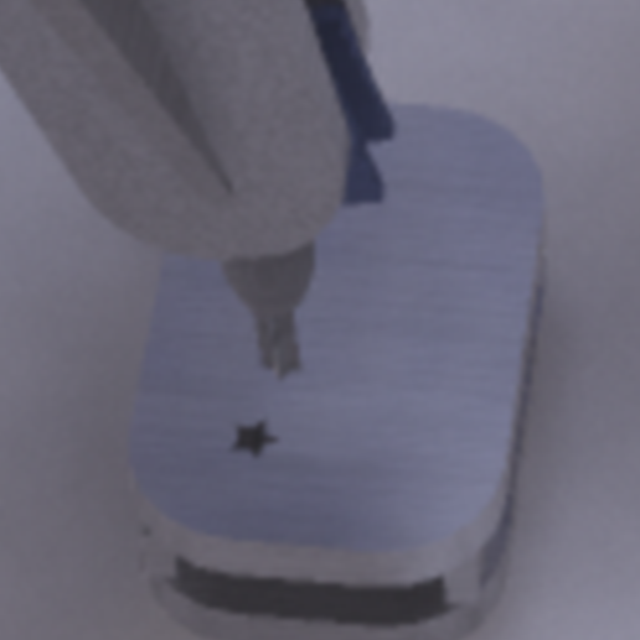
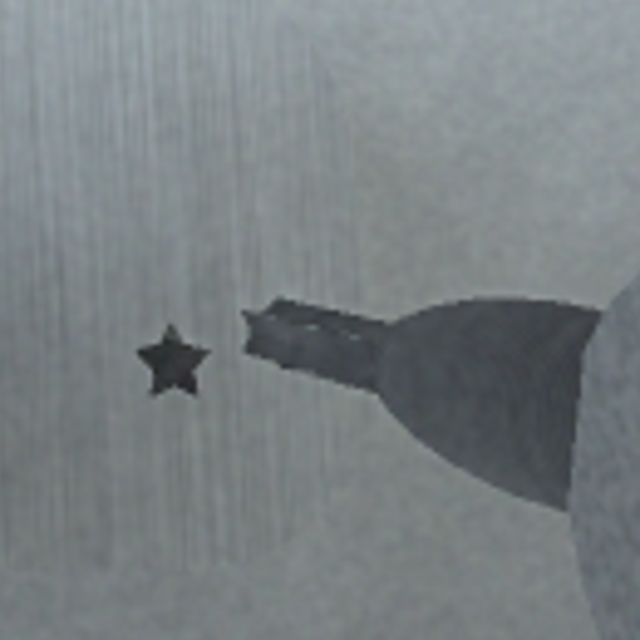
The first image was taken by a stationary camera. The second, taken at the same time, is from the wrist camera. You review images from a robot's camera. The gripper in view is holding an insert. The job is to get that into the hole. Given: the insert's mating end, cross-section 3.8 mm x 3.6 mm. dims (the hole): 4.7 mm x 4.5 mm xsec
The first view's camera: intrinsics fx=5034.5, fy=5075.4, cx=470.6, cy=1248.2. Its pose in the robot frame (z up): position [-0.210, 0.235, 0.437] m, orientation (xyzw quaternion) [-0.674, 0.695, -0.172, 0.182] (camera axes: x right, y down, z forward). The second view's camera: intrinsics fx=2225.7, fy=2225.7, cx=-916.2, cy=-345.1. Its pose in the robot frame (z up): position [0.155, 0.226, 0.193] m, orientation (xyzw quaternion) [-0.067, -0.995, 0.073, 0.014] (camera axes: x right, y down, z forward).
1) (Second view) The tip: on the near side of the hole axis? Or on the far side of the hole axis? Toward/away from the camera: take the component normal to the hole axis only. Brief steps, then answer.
The second view: tip at [267, 331], hole at [173, 363]
The first view: tip at [283, 364], hole at [253, 438]
Let g be the gap along the axis, d the offset away from the second view's camera, and s the offset downward in the second view
s ≈ -3.3 mm
In the second view it looks 4.1 mm out along the axis: 0.46 g + 0.89 d + 0.02 s = 4.1
In the first view it looks 6.5 mm out along the axis: 0.62 g - 0.69 d + 0.38 s = 6.5
Solving: g = 11.2 mm, d = -1.1 mm
So: near side

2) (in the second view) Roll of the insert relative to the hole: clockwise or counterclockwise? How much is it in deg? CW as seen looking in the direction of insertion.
clockwise, 20°

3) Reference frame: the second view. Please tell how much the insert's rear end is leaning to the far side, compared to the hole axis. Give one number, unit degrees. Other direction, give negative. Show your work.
Tip at [267, 331]
10 mm back along its center line: [394, 363]
If it were straight, that would be at [373, 361]
The difference has a component of 22.5 px to the far side
At about 19.82 px/mm, that's 22.5 / 19.82 = 1.1 mm
Its rear end leans asin(1.1 / 10) = 6° that way, so its tip points to the near side
So: 6

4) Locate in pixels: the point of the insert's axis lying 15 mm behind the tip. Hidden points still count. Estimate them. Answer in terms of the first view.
[269, 273]

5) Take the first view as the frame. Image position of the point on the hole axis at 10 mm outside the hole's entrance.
[246, 371]

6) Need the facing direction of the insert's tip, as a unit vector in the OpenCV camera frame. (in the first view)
[0.05, 0.38, 0.92]

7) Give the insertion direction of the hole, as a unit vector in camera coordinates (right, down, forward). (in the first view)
[0.02, 0.48, 0.87]

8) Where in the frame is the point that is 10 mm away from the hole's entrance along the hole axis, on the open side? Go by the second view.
[262, 392]

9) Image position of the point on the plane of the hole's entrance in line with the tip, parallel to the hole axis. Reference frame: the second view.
[166, 303]

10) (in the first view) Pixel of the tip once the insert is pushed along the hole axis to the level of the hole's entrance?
[289, 440]

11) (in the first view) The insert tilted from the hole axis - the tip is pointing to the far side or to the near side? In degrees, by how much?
far side, 6°

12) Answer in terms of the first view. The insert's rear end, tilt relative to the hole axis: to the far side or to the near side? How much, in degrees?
near side, 6°
